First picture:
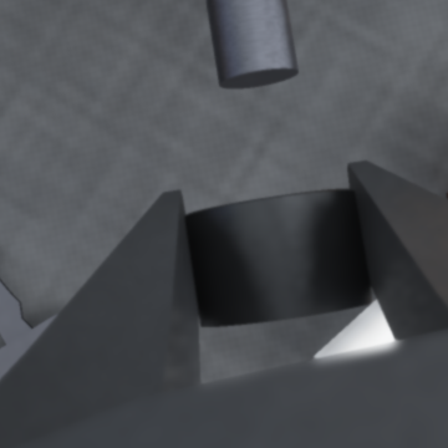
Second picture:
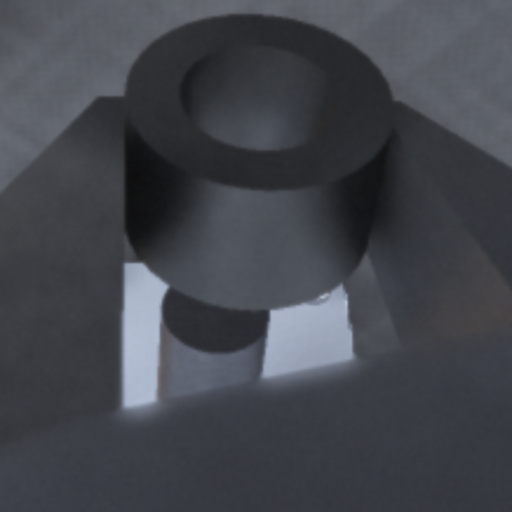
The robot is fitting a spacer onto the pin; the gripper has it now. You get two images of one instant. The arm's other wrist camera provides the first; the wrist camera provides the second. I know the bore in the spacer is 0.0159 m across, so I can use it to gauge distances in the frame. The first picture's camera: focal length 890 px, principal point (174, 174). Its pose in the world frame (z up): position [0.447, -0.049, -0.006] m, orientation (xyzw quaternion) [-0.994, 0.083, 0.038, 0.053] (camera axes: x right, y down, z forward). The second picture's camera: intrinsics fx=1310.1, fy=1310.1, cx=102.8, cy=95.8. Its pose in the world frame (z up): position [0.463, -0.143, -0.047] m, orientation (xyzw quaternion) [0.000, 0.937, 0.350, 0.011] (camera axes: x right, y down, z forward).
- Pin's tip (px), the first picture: (258, 78)
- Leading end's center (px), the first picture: (268, 202)
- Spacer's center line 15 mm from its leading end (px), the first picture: (283, 298)
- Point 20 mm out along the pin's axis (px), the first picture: (278, 199)
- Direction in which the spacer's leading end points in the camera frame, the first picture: [-0.15, -0.98, 0.11]
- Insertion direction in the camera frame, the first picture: [-0.15, -0.98, 0.11]
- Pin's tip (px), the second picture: (215, 310)
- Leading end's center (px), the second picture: (245, 216)
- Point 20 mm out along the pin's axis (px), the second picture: (226, 193)
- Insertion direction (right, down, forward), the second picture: [-0.01, 0.75, 0.66]
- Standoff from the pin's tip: 20.5 mm
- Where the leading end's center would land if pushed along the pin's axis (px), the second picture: (232, 336)
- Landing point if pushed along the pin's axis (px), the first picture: (247, 75)
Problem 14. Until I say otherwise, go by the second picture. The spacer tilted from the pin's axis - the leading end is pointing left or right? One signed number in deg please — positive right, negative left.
0
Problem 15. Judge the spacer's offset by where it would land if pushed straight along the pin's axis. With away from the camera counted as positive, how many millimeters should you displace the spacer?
3.7 mm
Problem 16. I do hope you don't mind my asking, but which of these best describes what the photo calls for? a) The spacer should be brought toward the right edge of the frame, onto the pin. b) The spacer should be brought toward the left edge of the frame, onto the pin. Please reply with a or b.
b
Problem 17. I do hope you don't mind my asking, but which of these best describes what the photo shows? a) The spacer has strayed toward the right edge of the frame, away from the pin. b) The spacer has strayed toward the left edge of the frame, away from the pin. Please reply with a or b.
a
